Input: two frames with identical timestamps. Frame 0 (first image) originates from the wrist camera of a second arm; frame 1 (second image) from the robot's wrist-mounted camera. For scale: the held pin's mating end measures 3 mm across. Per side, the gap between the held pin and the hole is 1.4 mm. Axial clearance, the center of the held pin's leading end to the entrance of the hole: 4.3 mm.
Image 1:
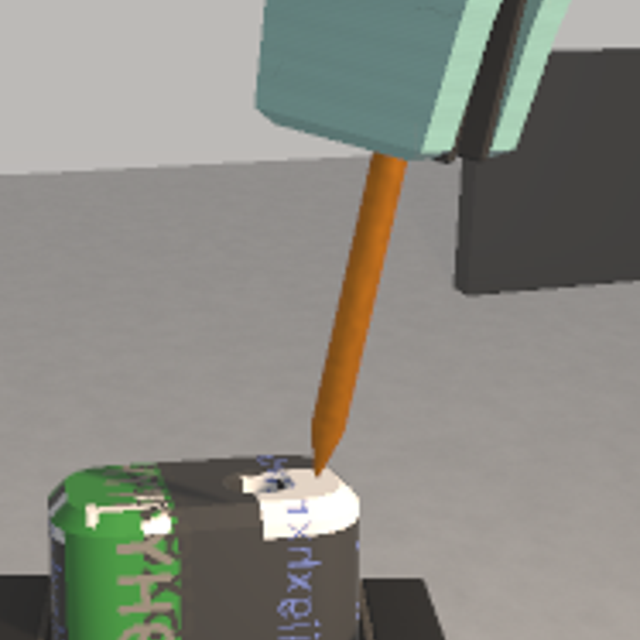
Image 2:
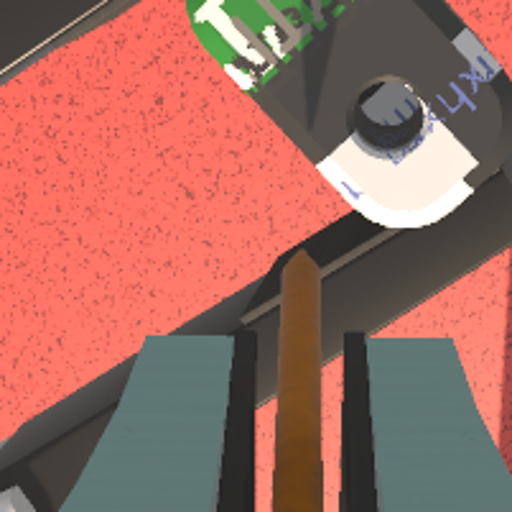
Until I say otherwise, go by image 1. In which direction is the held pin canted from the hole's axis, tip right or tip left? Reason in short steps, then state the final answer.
Tip at (316, 476)
20 mm back along its center line: (366, 257)
If it were straight, that would be at (316, 250)
The difference has a component of 50.0 px right
At about 11.9 px/mm, that's 50.0 / 11.9 = 4.2 mm
Its back end leans asin(4.2 / 20) = 12° that way, so its tip points left
Final answer: Left

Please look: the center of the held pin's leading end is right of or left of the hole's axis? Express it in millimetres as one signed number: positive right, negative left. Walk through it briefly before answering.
Tip at (316, 476), hole at (257, 481)
Gap along the axis ≈ 4.3 mm
Pushed straight in, it lands at (316, 523)
Its miss has a component of 58.6 px right
Scale that way ≈ 10.82 px/mm
Offset = 58.6 / 10.82 = 5.4 mm
Final answer: 5.4

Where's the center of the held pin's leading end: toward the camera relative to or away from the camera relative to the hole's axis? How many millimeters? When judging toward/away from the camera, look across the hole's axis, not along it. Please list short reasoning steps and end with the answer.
Tip at (316, 476), hole at (257, 481)
Gap along the axis ≈ 4.3 mm
Pushed straight in, it lands at (316, 523)
Its miss has a component of 41.1 px toward the camera
Scale that way ≈ 3.7 px/mm
Offset = 41.1 / 3.7 = 11.1 mm
Final answer: Toward, 11.1 mm

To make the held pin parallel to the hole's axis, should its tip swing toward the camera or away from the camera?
Toward
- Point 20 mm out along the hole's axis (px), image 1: (255, 278)
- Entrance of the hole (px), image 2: (388, 117)
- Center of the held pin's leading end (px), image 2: (301, 251)
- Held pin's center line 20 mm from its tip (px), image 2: (299, 371)
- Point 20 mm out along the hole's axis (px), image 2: (386, 151)
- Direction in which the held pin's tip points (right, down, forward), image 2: [-0.04, -0.36, 0.93]
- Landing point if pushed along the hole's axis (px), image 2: (305, 241)

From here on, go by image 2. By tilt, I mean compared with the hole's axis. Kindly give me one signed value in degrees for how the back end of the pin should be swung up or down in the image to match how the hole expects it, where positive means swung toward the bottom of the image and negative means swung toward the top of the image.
-12°

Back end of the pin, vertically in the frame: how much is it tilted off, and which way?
12°, down

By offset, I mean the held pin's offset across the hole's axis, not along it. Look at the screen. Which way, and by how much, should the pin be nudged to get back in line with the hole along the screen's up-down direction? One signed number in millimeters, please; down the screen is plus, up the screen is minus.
-10.2 mm
